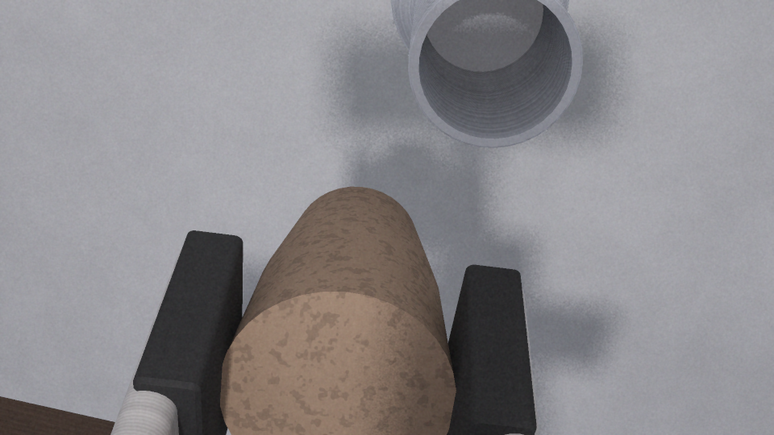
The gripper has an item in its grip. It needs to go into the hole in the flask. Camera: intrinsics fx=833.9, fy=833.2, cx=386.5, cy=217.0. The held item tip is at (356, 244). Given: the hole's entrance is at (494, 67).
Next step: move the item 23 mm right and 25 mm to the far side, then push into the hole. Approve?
No. That move goes the wrong way. Tilt the item's back end 2° left and 4° to the far side, pivoting on its tip. Shift the item 23 mm right and 25 mm to the near side. Then guide it straight in.
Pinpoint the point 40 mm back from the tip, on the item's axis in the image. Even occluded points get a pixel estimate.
(340, 373)
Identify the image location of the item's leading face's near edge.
(356, 186)
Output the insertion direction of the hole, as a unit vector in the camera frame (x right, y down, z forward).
[0.06, -0.43, 0.90]
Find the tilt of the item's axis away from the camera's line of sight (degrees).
24°
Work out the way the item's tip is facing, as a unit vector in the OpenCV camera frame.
[0.02, -0.37, 0.93]
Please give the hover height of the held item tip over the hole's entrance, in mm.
22 mm
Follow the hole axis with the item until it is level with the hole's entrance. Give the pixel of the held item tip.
(366, 191)
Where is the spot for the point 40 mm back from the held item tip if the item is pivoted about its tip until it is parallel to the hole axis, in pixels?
(327, 392)
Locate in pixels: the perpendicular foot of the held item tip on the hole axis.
(503, 105)
